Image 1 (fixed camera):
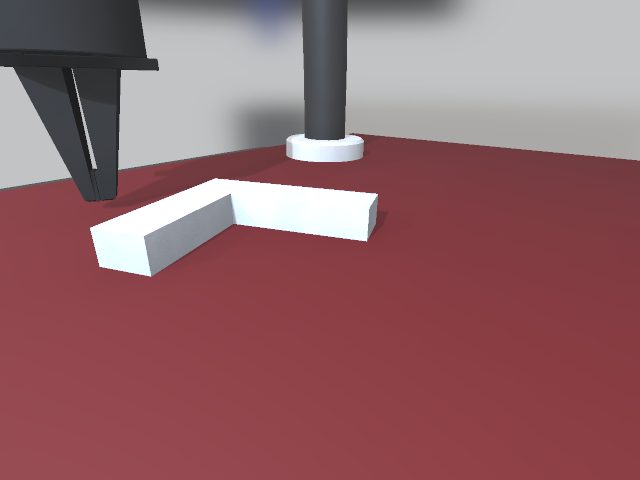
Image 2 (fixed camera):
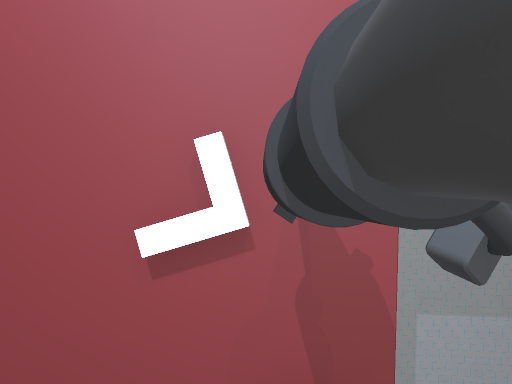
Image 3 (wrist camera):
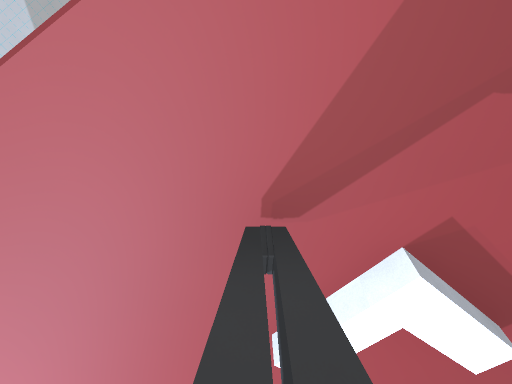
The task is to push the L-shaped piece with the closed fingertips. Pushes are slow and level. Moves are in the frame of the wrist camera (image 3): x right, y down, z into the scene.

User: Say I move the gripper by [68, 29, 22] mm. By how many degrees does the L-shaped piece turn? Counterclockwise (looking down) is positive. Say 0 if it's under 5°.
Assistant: -16

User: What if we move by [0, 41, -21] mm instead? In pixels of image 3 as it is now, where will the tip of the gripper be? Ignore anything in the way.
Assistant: [266, 354]

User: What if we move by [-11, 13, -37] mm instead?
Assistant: [233, 293]

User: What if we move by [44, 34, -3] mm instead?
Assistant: [369, 314]

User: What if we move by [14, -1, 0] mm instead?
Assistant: [296, 230]
